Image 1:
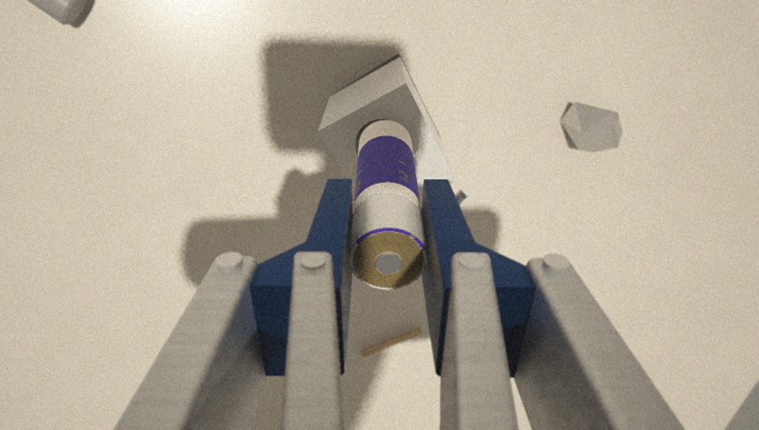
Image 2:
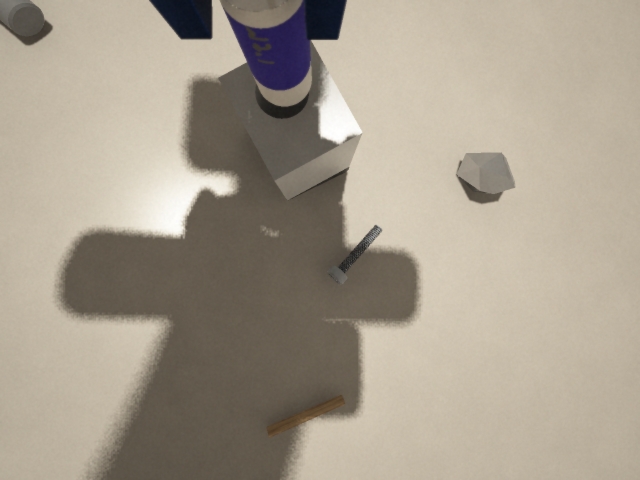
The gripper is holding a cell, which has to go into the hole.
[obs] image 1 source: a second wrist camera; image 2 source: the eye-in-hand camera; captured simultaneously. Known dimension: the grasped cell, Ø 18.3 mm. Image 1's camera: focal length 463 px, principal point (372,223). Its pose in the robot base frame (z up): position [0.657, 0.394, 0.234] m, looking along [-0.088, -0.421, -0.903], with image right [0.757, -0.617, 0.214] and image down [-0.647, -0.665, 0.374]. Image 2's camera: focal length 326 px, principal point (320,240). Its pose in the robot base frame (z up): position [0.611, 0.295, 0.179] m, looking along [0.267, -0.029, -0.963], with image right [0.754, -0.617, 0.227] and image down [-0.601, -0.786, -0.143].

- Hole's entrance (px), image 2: (282,92)
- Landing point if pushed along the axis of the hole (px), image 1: (385,139)
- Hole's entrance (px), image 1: (381,144)

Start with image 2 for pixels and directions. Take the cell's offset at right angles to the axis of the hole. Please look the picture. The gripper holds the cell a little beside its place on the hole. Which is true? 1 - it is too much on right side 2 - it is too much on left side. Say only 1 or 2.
1

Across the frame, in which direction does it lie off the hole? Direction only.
right
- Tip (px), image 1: (385,144)
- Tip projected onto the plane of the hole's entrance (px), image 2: (286,86)

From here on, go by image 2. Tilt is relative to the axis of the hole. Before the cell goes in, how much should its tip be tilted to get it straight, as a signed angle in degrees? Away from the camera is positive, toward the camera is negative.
-4°

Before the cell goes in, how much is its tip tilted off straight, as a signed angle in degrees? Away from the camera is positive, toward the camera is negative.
+4°

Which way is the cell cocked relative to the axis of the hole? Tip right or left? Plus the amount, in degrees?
Right, 1 degree
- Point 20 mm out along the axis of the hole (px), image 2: (274,59)
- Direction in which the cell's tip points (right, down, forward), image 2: [0.00, -0.05, 1.00]
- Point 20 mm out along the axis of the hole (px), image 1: (381,166)
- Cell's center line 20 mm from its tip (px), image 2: (276,46)
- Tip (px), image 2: (284,79)

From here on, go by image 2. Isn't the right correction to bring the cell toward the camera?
Yes

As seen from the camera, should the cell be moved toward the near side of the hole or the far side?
near

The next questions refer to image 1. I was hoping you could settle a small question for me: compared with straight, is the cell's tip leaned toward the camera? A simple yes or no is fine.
Yes

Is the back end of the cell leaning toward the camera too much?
No

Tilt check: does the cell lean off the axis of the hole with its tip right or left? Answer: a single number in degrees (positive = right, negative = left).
0
